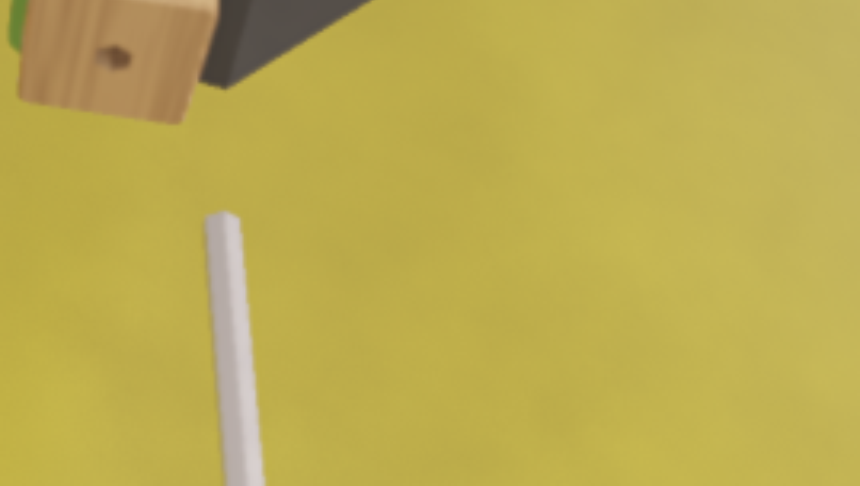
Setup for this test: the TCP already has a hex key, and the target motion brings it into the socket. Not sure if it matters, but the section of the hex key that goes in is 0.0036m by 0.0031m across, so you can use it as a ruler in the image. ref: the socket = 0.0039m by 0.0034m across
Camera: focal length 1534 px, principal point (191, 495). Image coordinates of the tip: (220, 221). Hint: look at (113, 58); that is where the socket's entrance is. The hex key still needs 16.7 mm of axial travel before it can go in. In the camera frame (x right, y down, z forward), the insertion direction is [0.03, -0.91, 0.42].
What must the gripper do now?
Swing the hex key's tail end 5° to the left, pivoting on its tip. Move the hex key 1.07 cm to the left and 0.18 cm nearer to the camera. Then guide it straight in.
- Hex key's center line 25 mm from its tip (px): (241, 462)
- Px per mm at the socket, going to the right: 10.5
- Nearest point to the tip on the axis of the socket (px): (103, 203)
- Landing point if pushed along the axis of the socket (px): (224, 77)
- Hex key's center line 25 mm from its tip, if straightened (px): (213, 465)
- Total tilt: 5°
